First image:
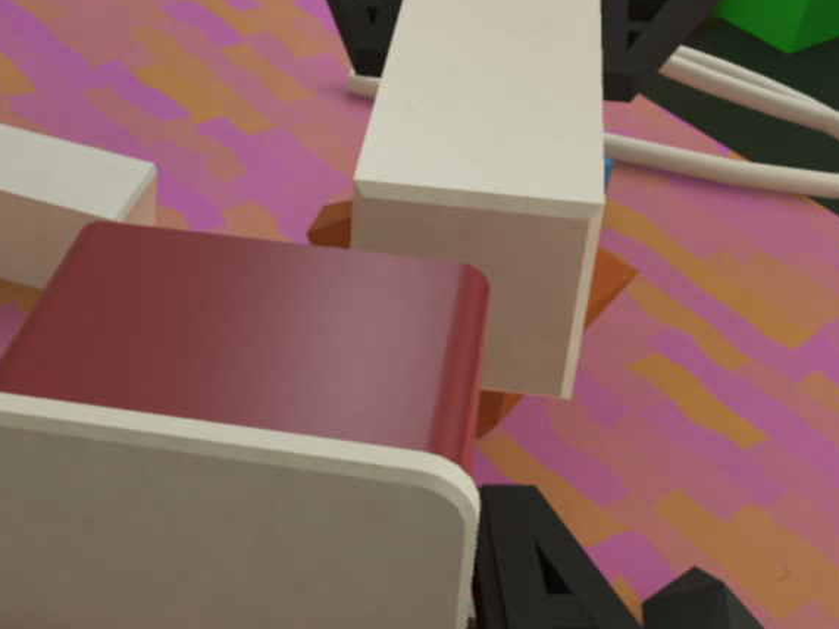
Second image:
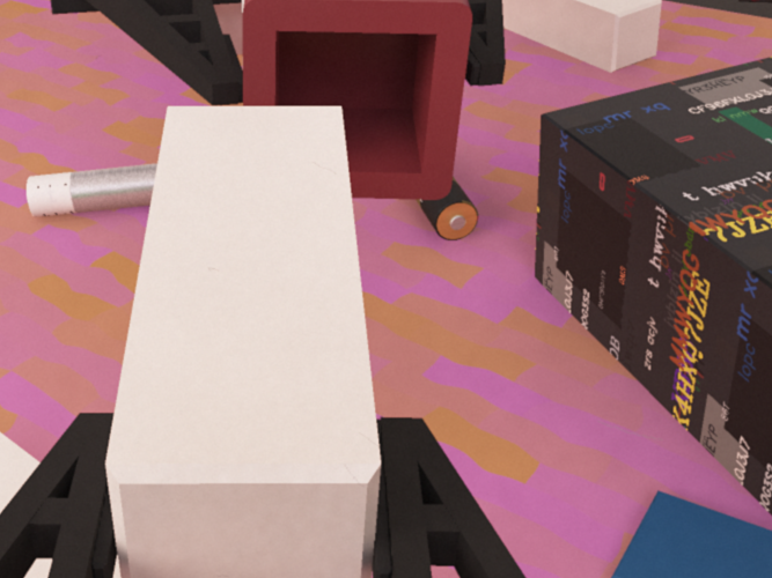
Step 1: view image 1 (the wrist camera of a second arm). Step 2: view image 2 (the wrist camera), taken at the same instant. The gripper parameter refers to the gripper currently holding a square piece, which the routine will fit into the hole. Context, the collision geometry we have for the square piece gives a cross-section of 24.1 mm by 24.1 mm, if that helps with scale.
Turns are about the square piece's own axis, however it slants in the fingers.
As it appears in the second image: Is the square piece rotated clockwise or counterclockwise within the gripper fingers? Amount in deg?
0°
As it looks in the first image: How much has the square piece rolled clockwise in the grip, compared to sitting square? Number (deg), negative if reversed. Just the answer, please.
0
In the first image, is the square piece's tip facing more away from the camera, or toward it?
toward
